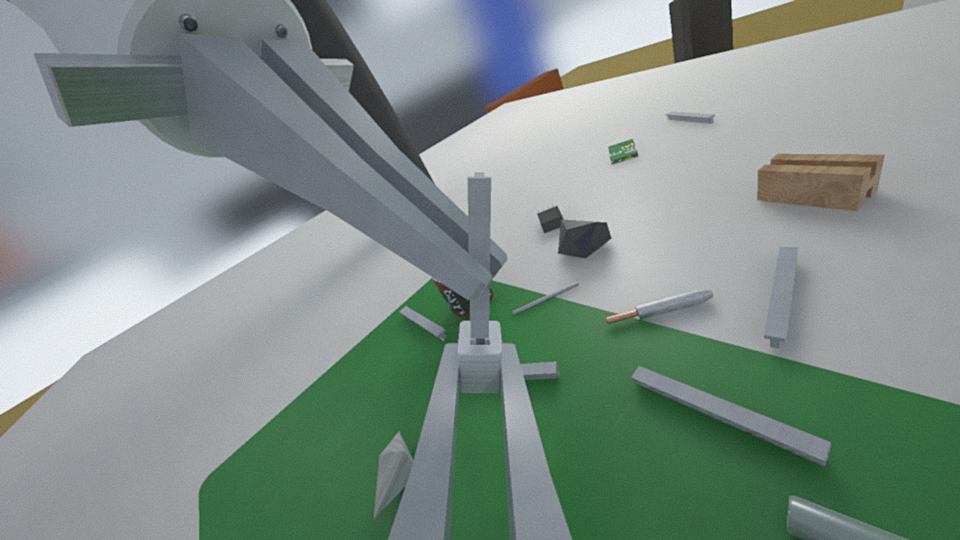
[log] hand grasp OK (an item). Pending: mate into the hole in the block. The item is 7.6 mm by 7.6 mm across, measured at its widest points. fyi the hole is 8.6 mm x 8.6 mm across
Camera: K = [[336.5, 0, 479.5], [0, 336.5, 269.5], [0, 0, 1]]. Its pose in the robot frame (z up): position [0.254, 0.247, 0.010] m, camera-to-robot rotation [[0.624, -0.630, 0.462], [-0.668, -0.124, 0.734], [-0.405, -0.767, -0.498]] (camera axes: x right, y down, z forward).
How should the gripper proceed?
It's lined up and straight, so slide it straight in.

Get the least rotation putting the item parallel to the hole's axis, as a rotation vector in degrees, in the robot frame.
[0, 0, 0]

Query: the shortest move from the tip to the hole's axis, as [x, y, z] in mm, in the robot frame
[0.2, 0.0, -0.1]
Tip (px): (479, 332)
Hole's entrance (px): (480, 337)
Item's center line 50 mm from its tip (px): (479, 224)
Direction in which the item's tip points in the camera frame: [0.00, 0.86, 0.52]
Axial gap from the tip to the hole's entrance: 2.9 mm
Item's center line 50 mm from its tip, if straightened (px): (479, 224)
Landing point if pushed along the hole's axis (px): (479, 338)
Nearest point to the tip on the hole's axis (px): (480, 332)
